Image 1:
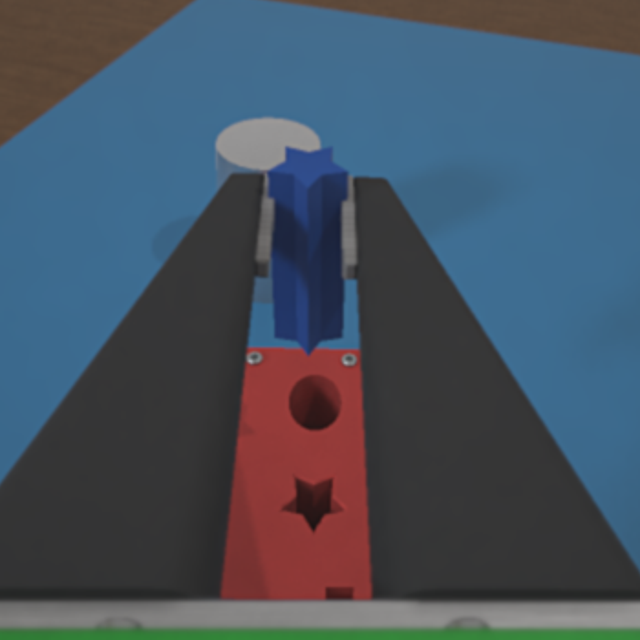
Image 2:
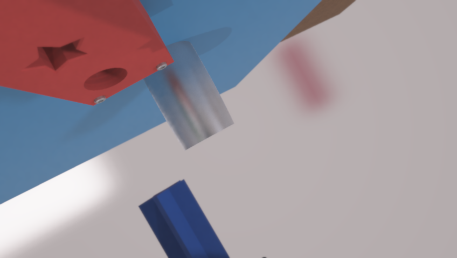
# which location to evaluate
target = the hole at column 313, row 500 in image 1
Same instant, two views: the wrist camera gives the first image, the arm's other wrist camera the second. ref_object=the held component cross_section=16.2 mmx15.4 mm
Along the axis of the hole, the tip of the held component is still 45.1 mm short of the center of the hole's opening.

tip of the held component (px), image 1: [309, 330]
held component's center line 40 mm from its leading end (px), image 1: [308, 194]
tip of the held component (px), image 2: [162, 191]
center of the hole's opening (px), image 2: [58, 57]
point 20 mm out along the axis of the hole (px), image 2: [95, 124]
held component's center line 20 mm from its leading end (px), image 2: [195, 246]
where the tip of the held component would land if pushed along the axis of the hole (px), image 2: [94, 66]
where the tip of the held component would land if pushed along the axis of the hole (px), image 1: [304, 447]
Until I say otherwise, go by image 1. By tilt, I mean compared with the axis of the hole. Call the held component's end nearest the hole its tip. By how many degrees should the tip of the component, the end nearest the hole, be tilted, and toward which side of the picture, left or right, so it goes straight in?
2° to the left
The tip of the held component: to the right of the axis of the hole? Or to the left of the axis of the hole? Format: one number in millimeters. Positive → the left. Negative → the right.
3.0
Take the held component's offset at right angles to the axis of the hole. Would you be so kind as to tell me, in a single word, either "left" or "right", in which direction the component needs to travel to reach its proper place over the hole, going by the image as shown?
right
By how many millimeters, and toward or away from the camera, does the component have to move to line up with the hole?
16.1 mm toward the camera.
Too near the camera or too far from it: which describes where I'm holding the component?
Too far from it.
